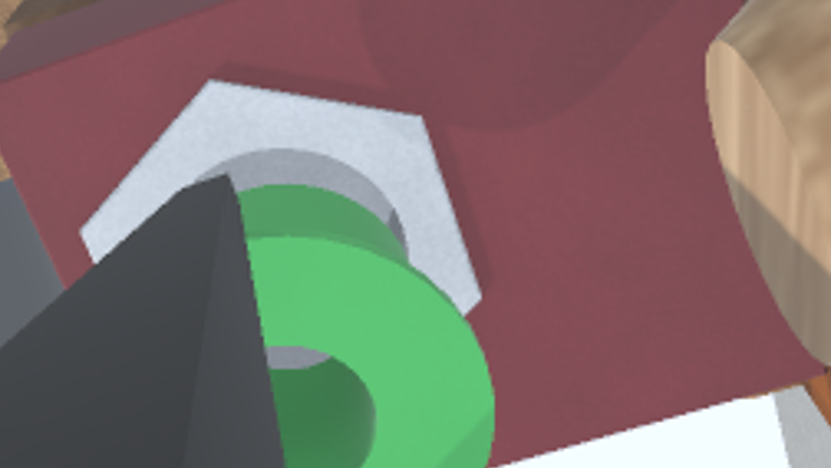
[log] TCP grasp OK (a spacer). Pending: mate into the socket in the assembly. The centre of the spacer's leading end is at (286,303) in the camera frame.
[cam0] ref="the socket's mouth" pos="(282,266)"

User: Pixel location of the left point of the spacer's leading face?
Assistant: (158,302)
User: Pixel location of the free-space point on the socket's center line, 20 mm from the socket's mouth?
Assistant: (281,340)
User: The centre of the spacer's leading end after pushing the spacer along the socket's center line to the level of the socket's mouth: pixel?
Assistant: (286,264)
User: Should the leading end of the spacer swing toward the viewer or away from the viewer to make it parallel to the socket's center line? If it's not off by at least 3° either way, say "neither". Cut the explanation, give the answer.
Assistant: neither
